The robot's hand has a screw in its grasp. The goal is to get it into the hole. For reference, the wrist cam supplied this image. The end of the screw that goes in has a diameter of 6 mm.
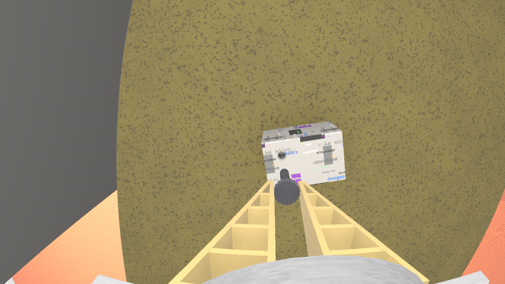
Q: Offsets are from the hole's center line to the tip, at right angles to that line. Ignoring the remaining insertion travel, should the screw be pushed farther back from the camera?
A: Yes.

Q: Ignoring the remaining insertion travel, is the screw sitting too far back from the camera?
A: No.
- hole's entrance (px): [281, 156]
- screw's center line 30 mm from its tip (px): [286, 189]
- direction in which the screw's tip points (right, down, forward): [0.08, -0.20, 0.98]
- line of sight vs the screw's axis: 18°

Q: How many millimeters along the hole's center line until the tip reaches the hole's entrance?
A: Can't tell exactly from this far: probably 32 to 54 mm. A closer look would help.
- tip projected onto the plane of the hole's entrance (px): [281, 154]
